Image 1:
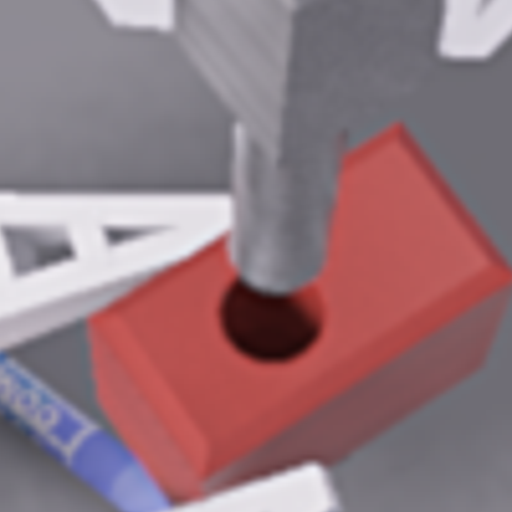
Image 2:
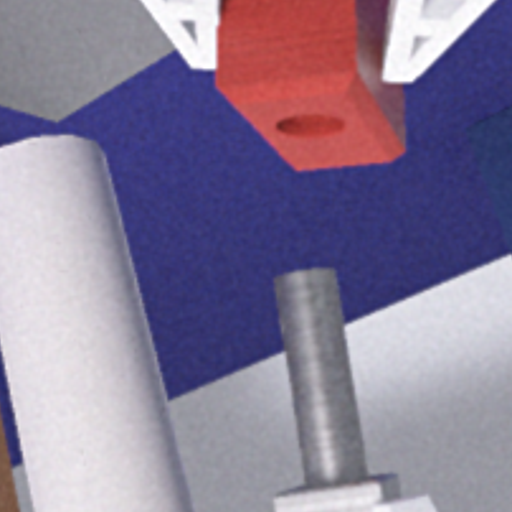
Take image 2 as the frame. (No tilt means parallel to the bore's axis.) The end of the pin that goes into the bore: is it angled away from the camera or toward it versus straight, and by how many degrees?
Toward the camera, 4°

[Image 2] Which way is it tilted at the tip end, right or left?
left

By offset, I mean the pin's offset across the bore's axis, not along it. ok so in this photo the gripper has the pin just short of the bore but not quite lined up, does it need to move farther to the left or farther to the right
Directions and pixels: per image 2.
farther to the right

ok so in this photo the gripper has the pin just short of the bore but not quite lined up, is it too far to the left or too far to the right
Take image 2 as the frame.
too far to the left
